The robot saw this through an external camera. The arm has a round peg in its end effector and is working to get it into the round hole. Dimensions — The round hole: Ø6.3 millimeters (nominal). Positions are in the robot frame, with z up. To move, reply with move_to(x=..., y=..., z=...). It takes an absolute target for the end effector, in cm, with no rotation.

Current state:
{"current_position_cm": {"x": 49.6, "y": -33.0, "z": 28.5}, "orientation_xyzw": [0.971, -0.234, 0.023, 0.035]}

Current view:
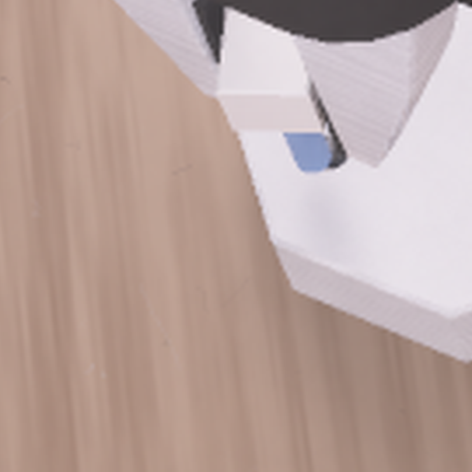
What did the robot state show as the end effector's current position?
{"x": 49.6, "y": -33.0, "z": 28.5}

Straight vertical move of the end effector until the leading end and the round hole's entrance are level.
move_to(x=49.6, y=-33.0, z=28.2)

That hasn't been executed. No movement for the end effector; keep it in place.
move_to(x=49.6, y=-33.0, z=28.5)
